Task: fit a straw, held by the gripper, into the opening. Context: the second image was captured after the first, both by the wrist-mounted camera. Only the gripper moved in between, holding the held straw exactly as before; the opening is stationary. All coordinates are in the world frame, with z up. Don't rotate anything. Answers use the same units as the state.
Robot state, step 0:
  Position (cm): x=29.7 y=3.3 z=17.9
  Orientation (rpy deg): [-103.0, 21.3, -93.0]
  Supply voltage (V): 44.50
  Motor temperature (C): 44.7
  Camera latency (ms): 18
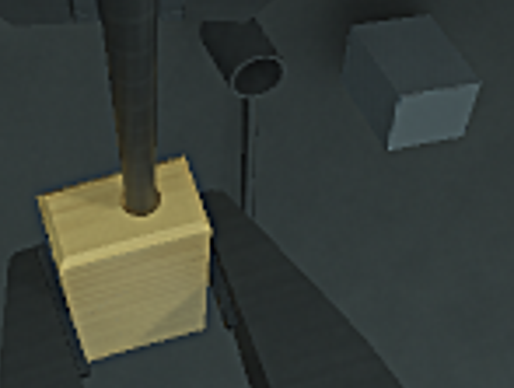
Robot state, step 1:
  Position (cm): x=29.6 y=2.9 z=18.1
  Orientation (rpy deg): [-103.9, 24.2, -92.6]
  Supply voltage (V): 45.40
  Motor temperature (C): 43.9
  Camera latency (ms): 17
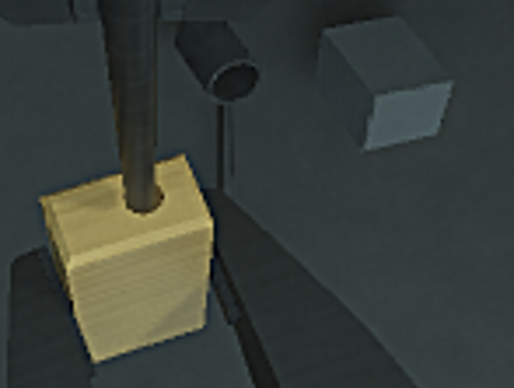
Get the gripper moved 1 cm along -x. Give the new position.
x=28.6 y=2.9 z=18.1
